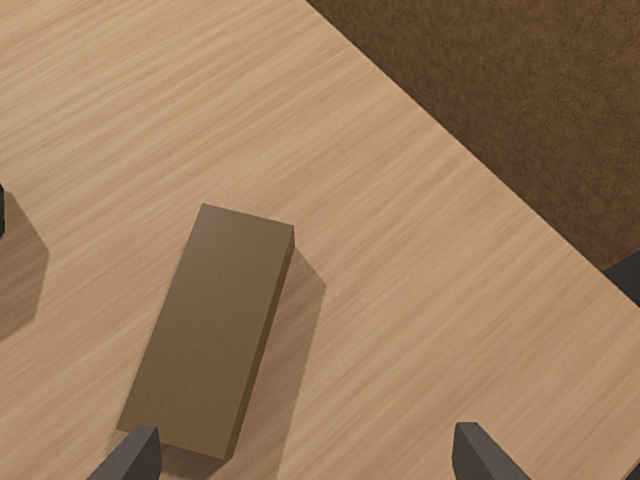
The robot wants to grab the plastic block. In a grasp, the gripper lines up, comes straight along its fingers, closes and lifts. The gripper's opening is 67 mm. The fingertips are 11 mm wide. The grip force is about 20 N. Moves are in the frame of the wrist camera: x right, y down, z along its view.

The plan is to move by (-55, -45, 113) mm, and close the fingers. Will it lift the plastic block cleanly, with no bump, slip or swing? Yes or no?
No
